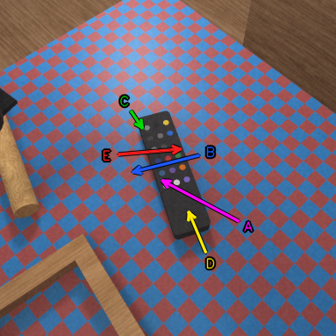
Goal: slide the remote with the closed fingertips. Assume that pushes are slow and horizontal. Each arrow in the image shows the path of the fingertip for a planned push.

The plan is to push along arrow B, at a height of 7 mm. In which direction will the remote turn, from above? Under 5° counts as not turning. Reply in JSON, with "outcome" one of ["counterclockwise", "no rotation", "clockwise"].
{"outcome": "counterclockwise"}
